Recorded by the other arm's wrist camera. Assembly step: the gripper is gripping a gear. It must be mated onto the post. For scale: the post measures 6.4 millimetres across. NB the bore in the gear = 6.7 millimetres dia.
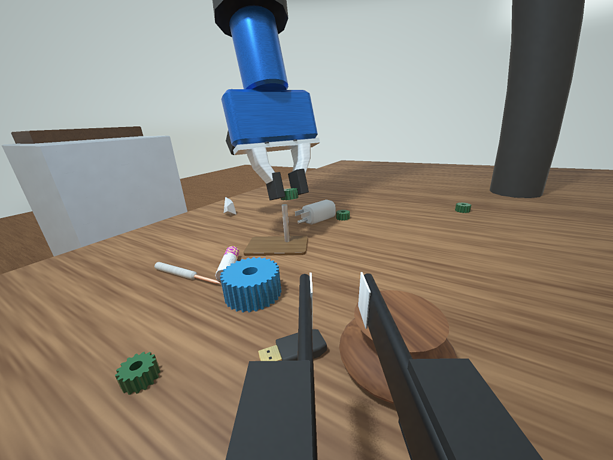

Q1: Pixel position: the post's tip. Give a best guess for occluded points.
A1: [284, 204]

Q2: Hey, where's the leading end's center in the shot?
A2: [289, 198]

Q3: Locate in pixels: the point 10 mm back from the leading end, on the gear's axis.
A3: [288, 189]

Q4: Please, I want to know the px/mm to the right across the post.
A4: 0.9

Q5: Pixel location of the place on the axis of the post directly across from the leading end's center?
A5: [283, 199]

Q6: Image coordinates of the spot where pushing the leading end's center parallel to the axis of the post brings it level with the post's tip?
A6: [290, 203]

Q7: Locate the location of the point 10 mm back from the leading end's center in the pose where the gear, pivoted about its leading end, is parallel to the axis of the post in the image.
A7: [289, 190]

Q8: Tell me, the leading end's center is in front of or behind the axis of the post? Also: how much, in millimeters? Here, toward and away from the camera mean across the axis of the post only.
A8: Can't tell exactly from this view: probably between 4.0 mm in front and 13.0 mm behind. I'd look again from closer, or from another side.

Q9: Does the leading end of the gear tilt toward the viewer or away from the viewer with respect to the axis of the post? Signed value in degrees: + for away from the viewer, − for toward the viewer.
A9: -6.7

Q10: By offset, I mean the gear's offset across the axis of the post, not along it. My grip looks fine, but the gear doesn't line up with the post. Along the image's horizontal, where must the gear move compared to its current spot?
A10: To the left of it.

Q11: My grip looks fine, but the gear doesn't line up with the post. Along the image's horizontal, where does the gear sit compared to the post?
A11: To the right of it.
